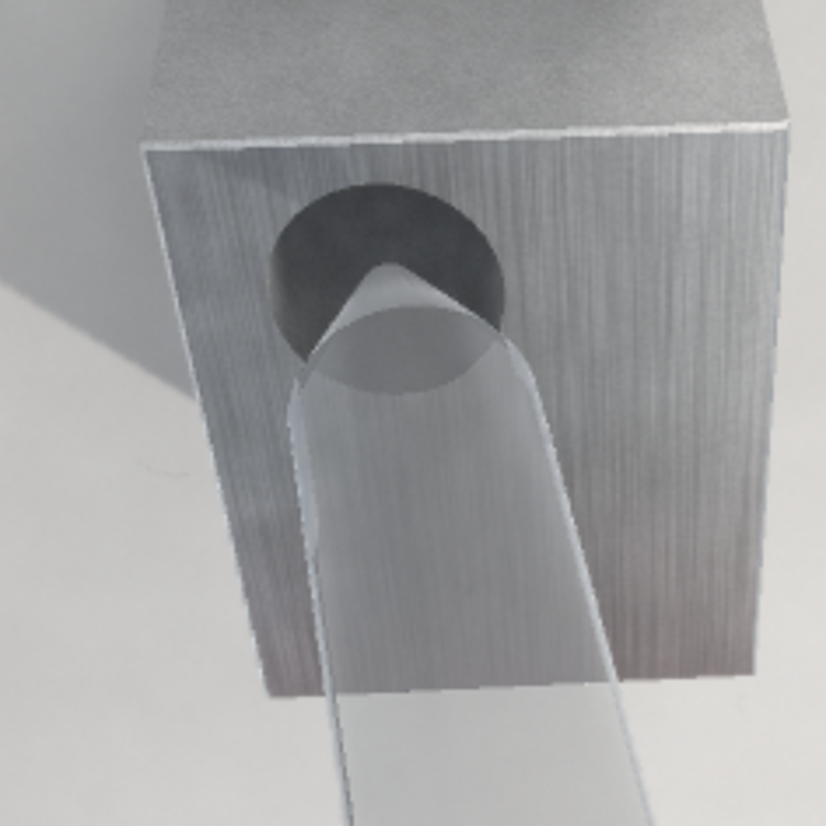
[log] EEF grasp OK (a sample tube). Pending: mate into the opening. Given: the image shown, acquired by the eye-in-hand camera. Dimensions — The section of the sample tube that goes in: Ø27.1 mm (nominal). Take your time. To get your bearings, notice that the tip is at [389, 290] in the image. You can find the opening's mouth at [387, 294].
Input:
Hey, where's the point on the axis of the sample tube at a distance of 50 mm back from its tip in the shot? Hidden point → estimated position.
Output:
[447, 571]
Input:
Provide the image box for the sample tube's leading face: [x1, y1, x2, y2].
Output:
[360, 264, 418, 316]
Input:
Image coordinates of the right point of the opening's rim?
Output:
[504, 304]
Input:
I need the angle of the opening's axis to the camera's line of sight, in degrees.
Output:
32.4°
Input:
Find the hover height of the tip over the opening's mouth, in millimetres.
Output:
9.6 mm
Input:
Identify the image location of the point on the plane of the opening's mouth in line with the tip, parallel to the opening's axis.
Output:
[391, 245]
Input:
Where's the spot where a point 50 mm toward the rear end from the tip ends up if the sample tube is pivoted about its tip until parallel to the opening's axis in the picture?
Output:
[380, 573]
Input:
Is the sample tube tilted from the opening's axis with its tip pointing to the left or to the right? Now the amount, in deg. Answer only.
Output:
Left, 7.6°
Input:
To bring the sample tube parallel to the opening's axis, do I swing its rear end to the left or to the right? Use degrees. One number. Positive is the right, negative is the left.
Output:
-7.6
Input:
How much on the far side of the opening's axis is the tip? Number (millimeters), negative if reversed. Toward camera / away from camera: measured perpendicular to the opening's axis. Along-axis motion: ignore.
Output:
-6.6
